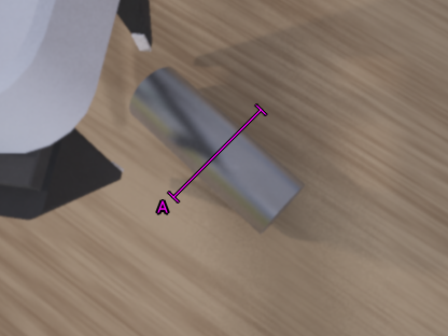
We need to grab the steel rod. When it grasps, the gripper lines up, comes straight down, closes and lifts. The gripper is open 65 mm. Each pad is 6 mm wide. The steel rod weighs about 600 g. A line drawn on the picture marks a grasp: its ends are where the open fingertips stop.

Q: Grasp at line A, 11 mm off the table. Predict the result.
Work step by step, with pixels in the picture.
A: Open fingertips: (173, 197) and (260, 109)
Way in: clear.
The fingers overlap it by 22 mm from their tips.
Width at the pads: 32 mm
Once gripped, the pads press on it head-on.
Weight: about 600 g
Center of mass: (216, 149), 0 mm horizontally from the middle of where it's gripped
The pads can hold that.
Answer: It's held firmly, and lifts cleanly.
